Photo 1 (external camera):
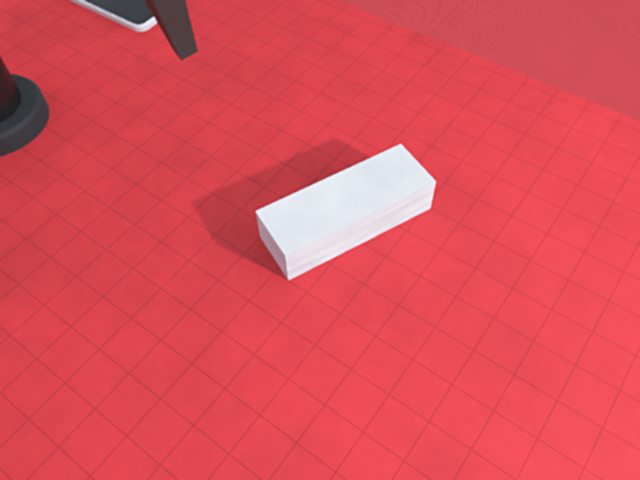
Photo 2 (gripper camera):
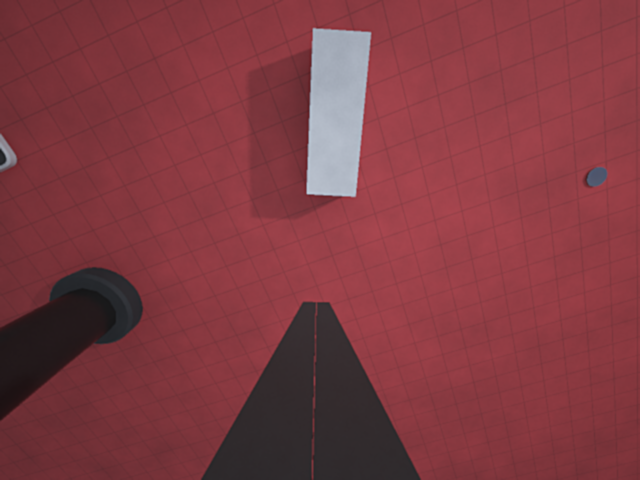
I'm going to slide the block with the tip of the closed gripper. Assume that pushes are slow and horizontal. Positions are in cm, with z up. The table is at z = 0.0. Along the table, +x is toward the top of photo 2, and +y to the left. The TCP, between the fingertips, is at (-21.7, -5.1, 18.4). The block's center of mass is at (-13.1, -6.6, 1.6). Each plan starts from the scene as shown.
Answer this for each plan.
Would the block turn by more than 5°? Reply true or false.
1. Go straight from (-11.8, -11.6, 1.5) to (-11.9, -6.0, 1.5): true
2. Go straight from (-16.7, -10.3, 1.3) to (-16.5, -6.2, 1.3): true
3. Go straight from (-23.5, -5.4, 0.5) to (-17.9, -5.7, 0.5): false
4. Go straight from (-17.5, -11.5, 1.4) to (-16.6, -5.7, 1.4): true
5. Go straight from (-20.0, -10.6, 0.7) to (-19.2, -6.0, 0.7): true
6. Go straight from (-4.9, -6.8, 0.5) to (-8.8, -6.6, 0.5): false
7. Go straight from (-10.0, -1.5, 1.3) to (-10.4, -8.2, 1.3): true
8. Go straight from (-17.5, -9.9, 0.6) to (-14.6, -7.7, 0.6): true
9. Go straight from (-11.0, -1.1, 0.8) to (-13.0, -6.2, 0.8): false
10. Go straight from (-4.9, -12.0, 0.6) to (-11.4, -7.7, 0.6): true
